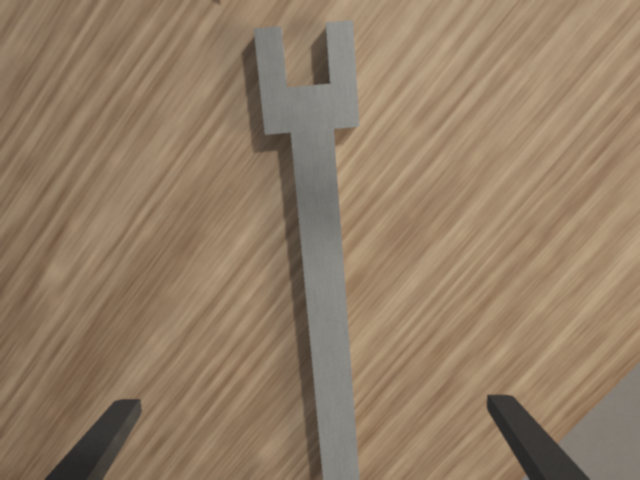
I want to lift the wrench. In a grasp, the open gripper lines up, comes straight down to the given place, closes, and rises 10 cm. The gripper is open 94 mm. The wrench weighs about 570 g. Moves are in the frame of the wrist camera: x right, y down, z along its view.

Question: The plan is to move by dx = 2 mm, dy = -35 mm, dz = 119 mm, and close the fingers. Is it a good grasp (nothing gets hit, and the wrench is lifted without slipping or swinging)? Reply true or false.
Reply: true

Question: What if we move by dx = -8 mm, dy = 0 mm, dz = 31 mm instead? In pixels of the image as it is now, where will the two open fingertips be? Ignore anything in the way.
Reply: [152, 373] and [431, 370]

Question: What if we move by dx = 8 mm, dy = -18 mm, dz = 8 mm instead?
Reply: [178, 334] and [504, 330]

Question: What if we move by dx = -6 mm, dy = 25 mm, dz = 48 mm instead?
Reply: [173, 427] and [425, 424]

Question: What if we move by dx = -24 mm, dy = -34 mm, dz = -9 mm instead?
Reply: [31, 282] and [403, 278]

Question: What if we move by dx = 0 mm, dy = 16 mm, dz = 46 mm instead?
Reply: [188, 406] and [443, 402]
